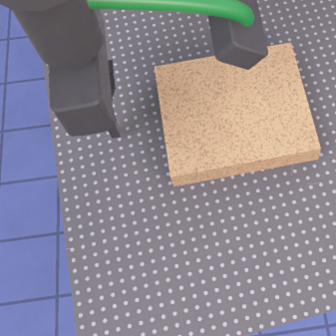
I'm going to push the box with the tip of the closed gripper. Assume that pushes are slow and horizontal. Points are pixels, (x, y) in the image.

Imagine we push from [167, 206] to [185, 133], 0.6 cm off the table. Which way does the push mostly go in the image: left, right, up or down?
up

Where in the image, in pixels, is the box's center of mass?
[234, 111]

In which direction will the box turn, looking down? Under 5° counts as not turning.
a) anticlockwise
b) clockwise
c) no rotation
b
